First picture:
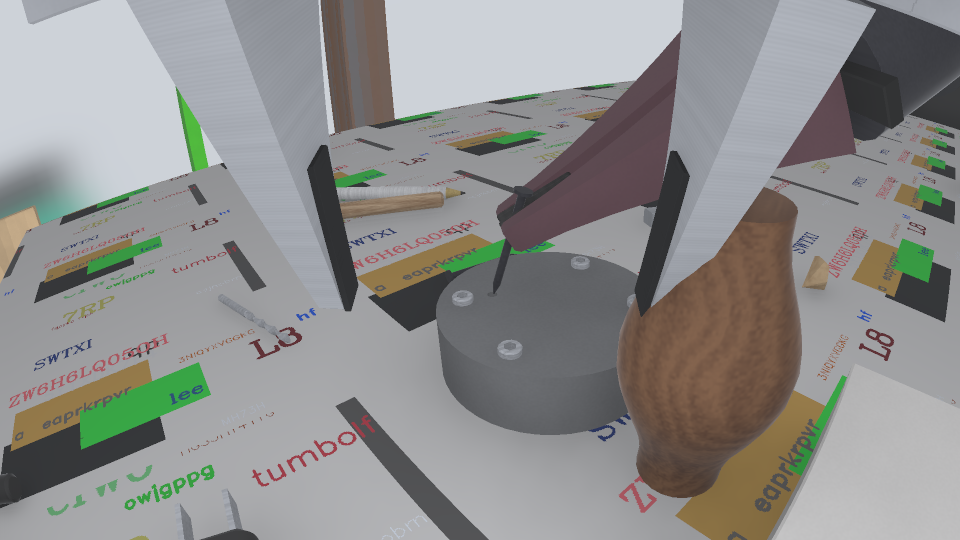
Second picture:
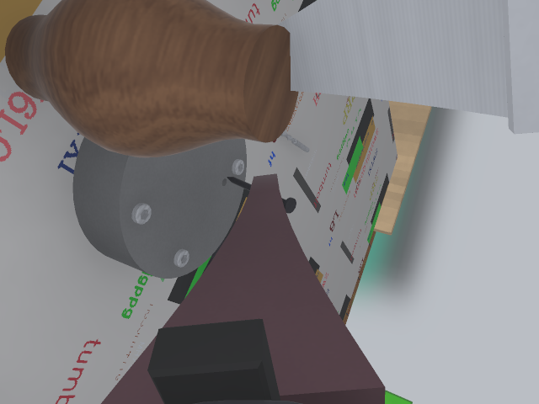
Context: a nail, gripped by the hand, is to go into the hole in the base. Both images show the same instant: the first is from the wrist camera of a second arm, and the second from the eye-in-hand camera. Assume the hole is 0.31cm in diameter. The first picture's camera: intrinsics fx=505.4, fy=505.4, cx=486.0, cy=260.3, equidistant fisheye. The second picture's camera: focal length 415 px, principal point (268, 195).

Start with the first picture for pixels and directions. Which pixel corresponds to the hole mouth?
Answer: (492, 294)
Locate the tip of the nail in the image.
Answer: (493, 293)
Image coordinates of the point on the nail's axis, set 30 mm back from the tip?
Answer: (519, 203)
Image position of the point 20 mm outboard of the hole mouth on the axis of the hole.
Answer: (489, 235)
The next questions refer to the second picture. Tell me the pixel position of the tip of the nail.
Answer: (227, 177)
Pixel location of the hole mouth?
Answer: (224, 182)
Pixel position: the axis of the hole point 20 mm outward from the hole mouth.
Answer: (268, 193)
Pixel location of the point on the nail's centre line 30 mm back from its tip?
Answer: (282, 202)
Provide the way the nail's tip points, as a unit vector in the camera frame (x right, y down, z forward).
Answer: [-0.69, -0.31, 0.65]
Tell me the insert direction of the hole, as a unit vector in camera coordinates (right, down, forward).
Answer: [-0.86, -0.22, 0.45]
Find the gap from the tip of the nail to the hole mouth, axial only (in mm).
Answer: 2.0 mm
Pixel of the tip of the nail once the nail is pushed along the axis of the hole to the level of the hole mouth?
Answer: (223, 176)
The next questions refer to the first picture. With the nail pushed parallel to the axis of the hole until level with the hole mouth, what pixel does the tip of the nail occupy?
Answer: (494, 299)
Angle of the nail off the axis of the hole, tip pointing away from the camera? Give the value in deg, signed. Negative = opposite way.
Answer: +2
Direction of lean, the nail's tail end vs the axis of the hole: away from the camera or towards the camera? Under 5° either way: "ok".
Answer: ok
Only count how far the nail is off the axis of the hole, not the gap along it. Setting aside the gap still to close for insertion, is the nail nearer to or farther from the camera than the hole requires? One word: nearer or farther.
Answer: nearer
